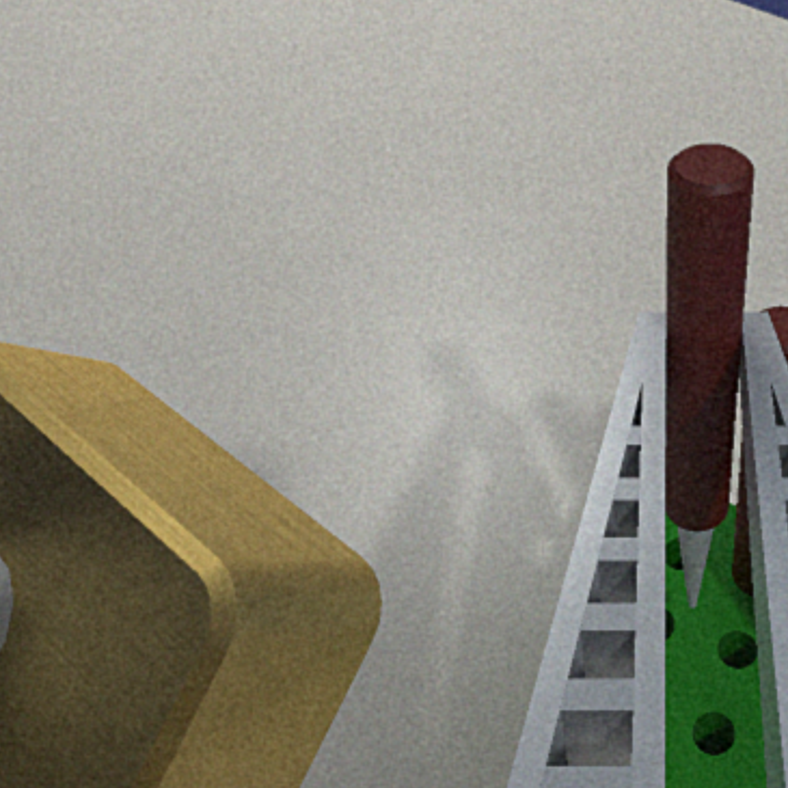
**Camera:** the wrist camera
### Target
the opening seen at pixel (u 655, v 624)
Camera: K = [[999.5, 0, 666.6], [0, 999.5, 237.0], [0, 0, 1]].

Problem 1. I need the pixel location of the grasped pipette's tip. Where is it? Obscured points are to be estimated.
[692, 604]
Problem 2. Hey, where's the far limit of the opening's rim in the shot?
[655, 606]
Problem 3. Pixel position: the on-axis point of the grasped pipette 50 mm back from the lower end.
[698, 449]
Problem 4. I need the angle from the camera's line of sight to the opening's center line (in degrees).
30.0 deg
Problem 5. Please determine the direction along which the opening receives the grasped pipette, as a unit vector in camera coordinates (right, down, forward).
[0.00, 0.78, 0.63]
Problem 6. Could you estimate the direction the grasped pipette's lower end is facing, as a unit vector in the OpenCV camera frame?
[-0.01, 0.78, 0.63]
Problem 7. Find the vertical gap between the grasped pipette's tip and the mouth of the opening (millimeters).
11 mm
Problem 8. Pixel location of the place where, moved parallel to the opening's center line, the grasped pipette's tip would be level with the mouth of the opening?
[691, 632]
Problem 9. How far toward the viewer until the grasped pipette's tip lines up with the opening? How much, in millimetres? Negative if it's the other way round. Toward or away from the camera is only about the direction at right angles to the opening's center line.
-2
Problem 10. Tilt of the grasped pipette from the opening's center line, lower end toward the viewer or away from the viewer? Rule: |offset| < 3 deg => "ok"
ok
